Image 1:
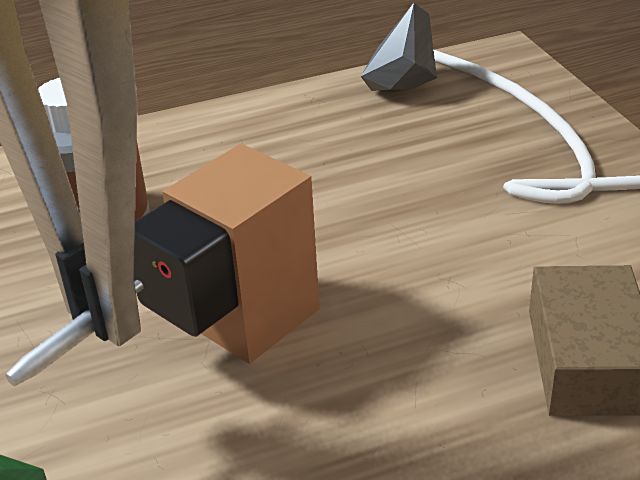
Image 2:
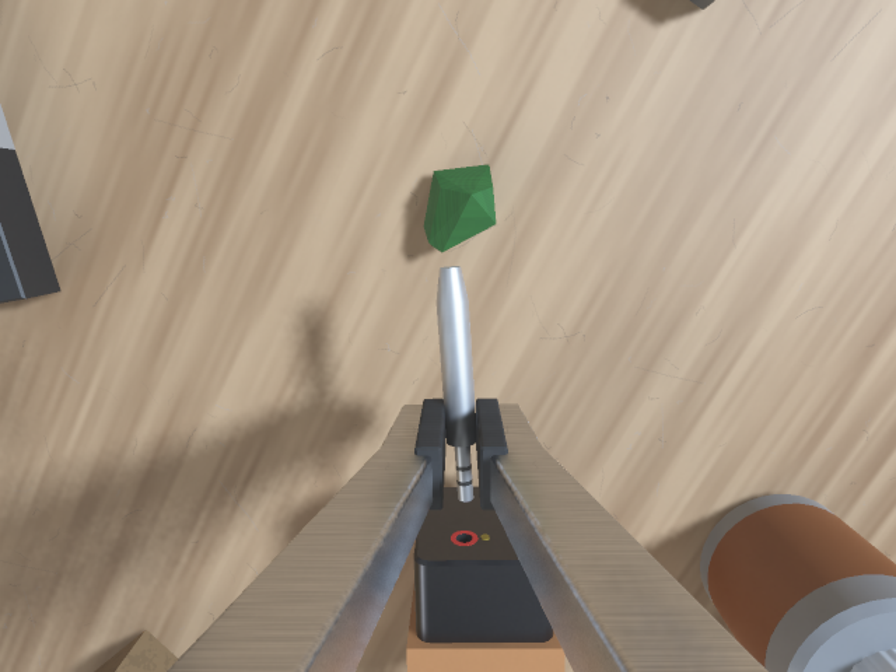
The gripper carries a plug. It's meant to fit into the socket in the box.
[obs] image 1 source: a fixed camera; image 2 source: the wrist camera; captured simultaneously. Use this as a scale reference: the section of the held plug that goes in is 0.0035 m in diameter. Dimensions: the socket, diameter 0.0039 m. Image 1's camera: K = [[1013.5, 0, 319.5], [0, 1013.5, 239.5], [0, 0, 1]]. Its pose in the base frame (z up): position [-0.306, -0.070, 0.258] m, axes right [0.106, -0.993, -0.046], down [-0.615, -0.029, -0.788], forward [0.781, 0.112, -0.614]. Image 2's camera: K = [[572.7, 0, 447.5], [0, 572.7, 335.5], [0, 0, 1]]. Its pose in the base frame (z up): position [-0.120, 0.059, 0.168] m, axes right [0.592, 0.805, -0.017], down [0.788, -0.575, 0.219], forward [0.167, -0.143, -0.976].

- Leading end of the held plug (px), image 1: (140, 283)
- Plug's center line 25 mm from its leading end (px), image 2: (458, 393)
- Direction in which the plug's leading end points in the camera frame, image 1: [0.62, -0.51, 0.59]
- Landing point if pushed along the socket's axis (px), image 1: (163, 268)
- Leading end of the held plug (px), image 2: (465, 499)
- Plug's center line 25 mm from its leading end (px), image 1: (81, 327)
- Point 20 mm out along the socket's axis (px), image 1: (117, 301)
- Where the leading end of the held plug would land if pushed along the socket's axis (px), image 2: (466, 539)
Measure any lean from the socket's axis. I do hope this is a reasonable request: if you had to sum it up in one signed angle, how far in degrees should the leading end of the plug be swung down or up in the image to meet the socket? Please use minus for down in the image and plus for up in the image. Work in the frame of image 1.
-2°
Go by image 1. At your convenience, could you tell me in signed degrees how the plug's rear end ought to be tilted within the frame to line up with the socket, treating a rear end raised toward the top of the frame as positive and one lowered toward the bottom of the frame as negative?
+2°
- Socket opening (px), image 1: (164, 269)
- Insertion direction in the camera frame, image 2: [0.02, 0.98, 0.22]
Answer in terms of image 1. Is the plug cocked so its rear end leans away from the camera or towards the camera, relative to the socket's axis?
Towards
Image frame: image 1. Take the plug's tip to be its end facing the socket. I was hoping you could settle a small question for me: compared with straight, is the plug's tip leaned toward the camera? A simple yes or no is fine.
No
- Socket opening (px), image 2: (464, 538)
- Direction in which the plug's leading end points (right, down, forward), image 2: [0.07, 0.98, 0.21]
